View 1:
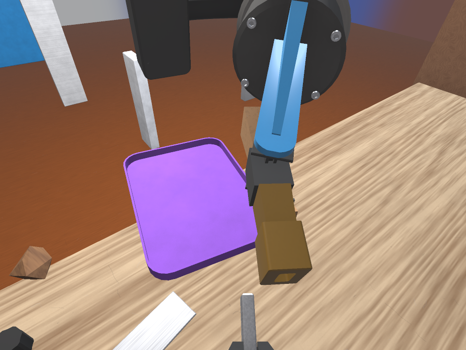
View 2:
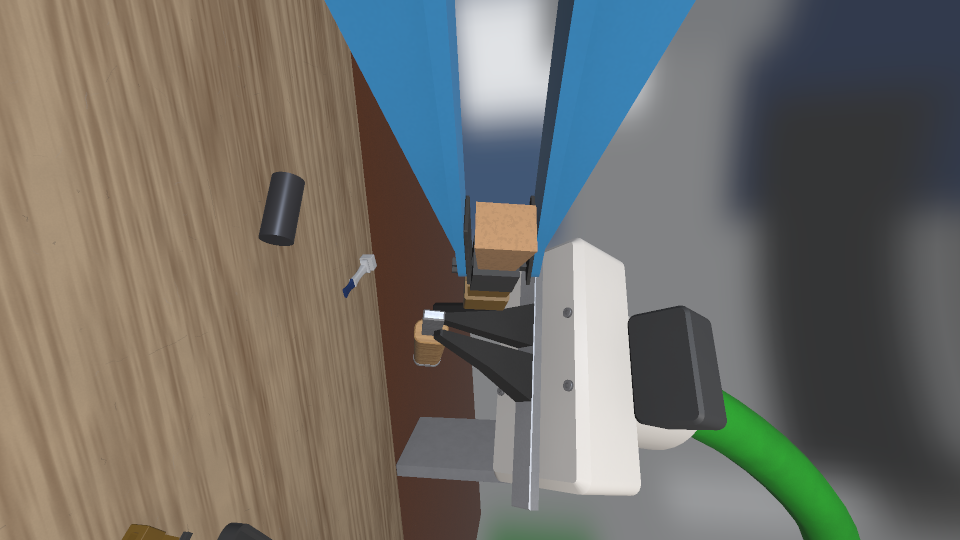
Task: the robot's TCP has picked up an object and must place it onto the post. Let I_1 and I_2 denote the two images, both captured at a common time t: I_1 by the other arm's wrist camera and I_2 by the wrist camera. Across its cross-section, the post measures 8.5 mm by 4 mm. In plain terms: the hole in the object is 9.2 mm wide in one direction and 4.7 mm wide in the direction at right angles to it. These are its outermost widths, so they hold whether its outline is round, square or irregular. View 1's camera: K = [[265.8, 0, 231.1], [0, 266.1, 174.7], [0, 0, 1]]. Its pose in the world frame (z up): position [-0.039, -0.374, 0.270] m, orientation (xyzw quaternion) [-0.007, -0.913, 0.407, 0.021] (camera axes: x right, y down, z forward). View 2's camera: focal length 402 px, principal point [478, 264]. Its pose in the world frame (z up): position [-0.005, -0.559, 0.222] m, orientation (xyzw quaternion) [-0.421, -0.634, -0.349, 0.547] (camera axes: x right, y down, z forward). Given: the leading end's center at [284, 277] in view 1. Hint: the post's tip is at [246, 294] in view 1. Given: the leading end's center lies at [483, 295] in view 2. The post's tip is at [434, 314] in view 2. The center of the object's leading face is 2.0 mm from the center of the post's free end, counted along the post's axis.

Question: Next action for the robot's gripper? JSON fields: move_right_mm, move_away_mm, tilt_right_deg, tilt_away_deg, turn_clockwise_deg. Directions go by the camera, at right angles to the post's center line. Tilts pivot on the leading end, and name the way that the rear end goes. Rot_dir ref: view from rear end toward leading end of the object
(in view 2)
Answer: {"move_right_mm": -16.0, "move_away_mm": -13.5, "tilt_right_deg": 3, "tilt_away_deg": 3, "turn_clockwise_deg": 2}
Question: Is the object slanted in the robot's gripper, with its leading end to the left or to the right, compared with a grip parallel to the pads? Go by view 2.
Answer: Left
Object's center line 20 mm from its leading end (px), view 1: [273, 213]
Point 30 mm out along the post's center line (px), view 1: [242, 211]
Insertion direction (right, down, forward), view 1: [0.02, 0.86, -0.51]
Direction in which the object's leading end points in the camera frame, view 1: [0.06, 0.82, -0.56]
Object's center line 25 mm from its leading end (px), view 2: [490, 274]
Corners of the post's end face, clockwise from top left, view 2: [425, 310], [443, 312], [443, 319], [424, 317]
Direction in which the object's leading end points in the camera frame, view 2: [-0.08, 0.36, 0.93]
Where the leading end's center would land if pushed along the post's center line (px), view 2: [483, 297]
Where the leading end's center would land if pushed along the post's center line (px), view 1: [285, 285]
